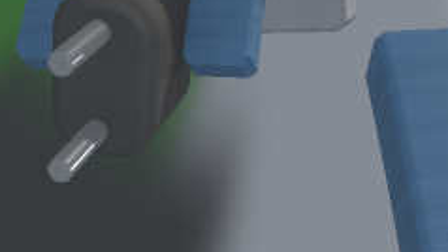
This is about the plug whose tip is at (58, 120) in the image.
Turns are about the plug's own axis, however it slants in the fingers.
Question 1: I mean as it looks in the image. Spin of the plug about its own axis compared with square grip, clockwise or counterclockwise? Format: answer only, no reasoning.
clockwise
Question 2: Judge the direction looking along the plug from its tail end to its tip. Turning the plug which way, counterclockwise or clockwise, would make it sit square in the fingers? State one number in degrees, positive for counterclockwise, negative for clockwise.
-8
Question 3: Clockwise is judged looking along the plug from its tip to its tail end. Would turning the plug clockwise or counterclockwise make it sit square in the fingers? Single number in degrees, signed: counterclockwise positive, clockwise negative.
+8
